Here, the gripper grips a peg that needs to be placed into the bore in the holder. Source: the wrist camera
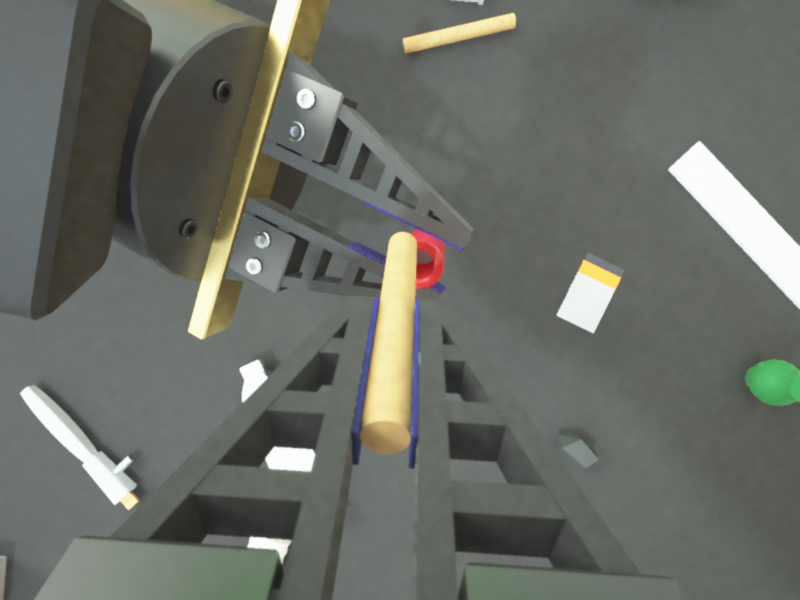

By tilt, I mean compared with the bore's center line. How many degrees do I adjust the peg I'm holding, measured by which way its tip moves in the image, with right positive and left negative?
3°
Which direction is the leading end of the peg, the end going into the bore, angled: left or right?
left
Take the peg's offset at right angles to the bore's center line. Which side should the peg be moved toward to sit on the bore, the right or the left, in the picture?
right
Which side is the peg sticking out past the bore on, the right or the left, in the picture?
left
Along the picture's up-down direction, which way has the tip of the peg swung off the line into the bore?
Upward
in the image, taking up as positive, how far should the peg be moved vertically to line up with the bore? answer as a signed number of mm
-5.0 mm
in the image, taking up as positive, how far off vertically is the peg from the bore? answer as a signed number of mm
+5.0 mm
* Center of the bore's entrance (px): [418, 265]
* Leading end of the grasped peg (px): [402, 245]
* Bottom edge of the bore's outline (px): [418, 280]
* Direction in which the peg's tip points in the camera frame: [0.05, -0.55, 0.83]
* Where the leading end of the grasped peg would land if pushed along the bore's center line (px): [404, 242]
